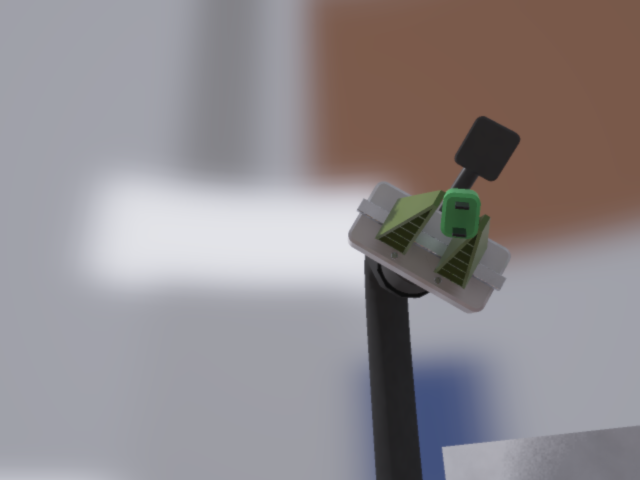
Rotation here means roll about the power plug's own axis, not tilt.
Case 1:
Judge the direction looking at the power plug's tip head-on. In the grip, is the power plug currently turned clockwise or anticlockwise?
anticlockwise
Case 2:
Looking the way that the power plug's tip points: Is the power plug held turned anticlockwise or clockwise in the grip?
clockwise
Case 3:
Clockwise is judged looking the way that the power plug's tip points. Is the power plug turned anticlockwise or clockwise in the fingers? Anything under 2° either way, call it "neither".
clockwise
